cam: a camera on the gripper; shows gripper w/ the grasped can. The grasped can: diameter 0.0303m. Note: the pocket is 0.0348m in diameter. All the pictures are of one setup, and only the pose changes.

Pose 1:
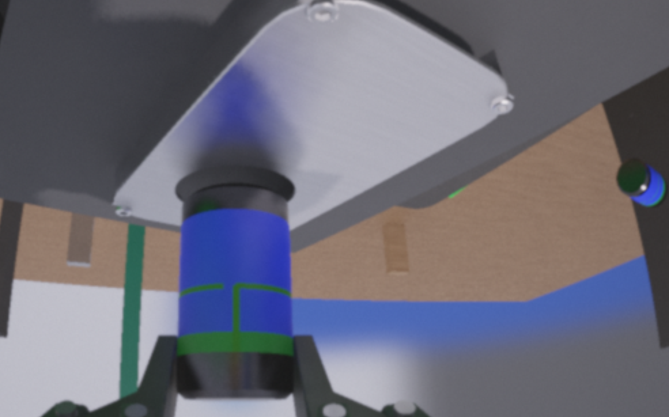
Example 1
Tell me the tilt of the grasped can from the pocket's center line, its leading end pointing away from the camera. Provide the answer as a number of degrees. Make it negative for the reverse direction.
0
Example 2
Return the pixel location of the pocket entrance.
(235,192)

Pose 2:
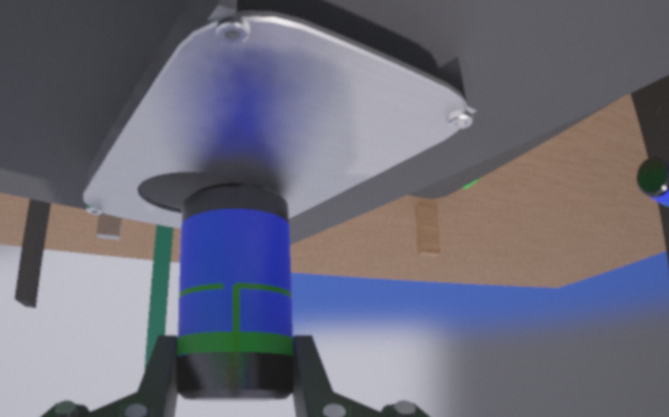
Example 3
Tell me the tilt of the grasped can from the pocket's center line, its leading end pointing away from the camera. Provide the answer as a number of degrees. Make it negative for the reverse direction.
3
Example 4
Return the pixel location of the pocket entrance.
(197,196)

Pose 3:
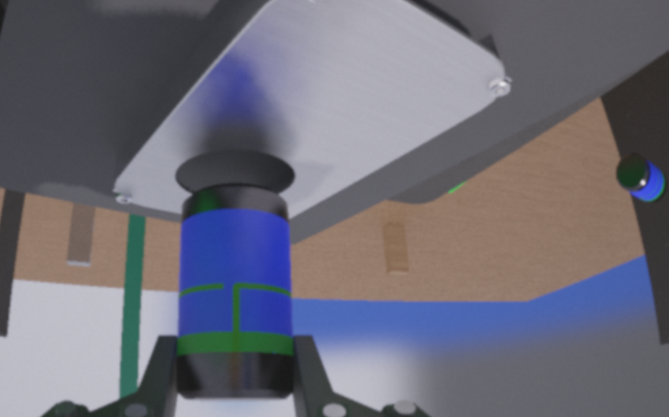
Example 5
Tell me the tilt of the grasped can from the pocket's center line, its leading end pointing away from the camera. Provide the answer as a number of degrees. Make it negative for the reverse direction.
0
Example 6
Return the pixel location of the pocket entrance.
(235,178)

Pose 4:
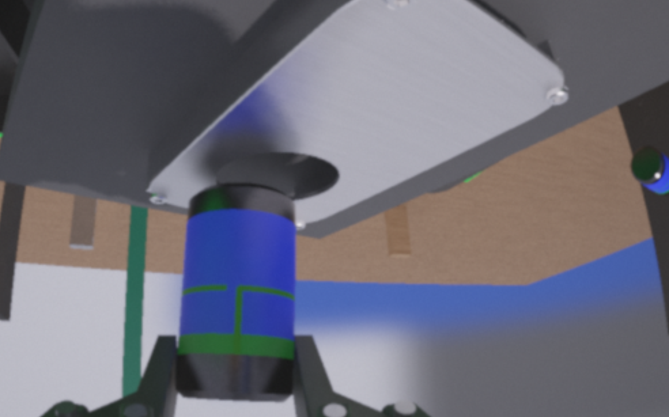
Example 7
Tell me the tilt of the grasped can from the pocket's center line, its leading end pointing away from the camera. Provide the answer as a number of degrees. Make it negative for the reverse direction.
0
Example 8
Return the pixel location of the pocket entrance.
(277,179)
